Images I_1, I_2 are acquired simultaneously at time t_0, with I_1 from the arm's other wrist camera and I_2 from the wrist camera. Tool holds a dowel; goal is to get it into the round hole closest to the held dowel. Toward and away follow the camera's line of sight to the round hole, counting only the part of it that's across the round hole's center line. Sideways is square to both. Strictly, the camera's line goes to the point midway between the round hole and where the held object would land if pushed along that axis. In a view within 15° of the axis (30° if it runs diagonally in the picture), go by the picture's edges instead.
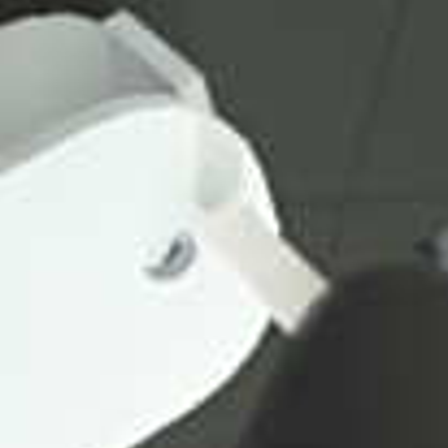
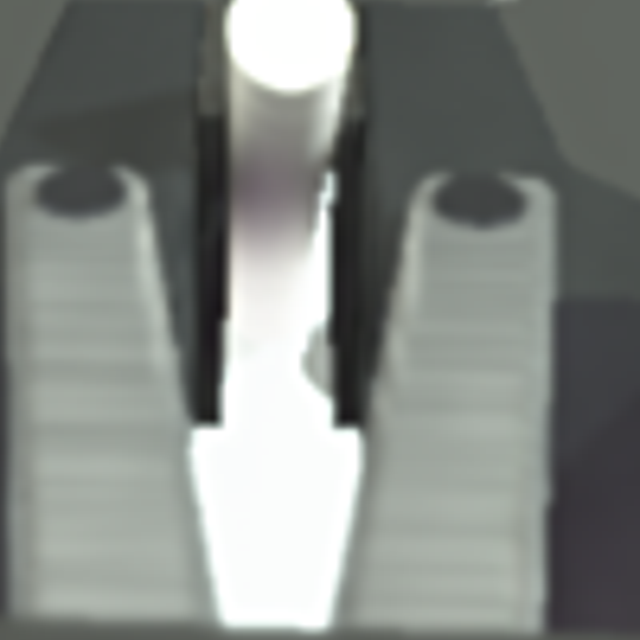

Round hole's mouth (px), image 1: [171, 256]
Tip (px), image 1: [229, 225]
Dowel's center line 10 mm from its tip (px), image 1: [277, 276]
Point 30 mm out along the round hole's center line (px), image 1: [323, 413]
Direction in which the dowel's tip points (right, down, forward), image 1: [-0.56, -0.45, 0.70]
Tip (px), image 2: [266, 302]
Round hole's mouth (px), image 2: [343, 356]
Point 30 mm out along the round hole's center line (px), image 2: [339, 279]
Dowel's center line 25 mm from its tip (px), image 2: [273, 224]
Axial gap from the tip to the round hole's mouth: 2.8 mm
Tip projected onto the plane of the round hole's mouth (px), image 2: [268, 309]
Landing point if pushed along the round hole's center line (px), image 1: [216, 212]
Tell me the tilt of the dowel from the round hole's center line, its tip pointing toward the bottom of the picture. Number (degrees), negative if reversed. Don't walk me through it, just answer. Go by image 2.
+1
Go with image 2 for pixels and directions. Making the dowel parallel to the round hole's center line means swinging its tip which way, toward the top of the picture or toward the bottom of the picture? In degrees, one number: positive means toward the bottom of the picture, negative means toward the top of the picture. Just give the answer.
-1
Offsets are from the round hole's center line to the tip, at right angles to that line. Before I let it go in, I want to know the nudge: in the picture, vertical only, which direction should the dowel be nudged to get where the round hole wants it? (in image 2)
Down
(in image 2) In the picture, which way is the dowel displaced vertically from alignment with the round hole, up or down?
Up
